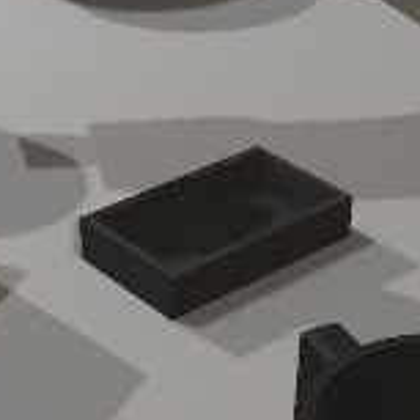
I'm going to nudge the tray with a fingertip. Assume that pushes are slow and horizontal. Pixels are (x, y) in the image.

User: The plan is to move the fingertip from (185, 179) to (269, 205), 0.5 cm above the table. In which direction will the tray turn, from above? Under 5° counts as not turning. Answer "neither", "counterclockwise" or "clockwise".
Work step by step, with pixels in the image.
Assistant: In the image, it goes mostly right.
The center of mass is at (217, 233).
The push's line passes above the center of mass.
Pushing right, above the center of mass, turns it clockwise.
Answer: clockwise
